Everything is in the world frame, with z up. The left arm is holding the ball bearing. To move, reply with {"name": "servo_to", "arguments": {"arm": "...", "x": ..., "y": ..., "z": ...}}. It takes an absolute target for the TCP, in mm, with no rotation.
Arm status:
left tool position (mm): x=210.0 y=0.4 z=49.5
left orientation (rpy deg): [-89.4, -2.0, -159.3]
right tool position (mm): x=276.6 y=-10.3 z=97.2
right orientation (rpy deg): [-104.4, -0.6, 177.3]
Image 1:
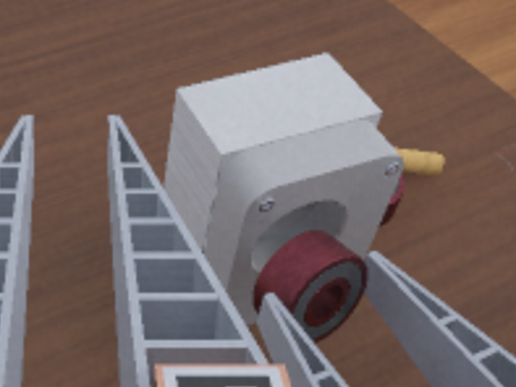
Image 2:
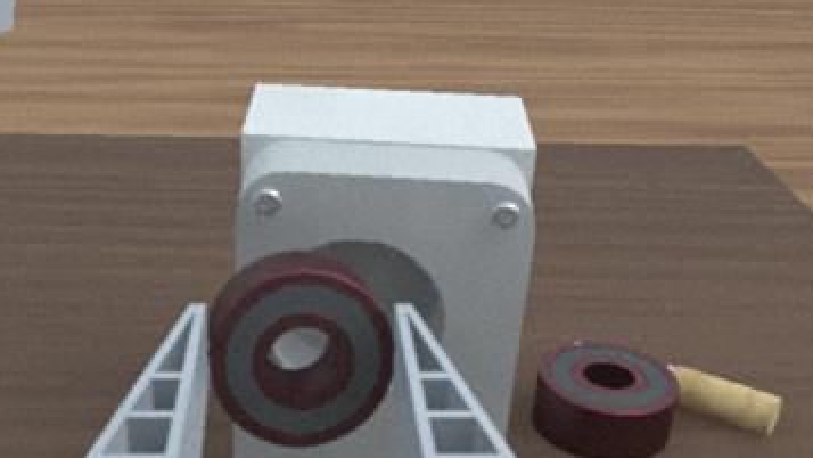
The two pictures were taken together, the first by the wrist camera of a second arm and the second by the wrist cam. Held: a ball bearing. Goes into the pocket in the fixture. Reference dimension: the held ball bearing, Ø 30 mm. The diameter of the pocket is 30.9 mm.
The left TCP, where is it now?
x=210.0 y=0.4 z=49.5
